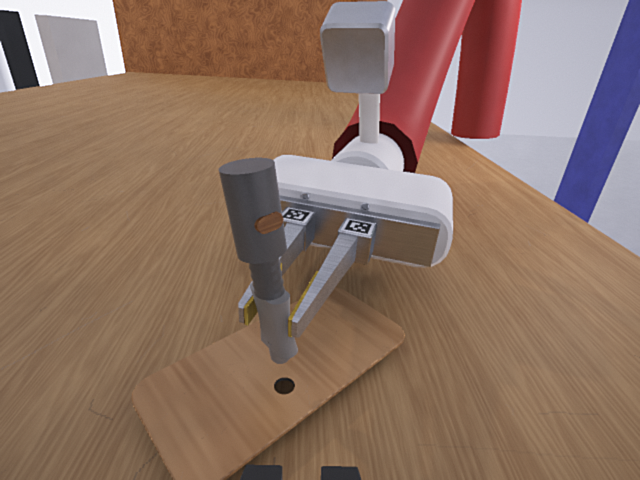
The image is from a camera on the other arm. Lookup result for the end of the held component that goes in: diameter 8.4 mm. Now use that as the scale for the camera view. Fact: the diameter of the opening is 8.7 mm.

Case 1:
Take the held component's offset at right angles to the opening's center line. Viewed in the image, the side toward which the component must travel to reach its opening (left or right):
Right
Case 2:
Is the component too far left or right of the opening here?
left
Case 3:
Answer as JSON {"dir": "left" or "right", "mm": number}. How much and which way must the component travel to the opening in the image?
{"dir": "right", "mm": 1.3}
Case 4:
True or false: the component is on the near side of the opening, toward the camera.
False
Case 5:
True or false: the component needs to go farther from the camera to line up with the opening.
False
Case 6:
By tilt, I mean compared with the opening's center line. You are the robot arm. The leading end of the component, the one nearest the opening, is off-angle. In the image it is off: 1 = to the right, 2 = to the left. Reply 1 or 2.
1
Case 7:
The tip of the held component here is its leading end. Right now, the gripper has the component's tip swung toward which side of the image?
Right
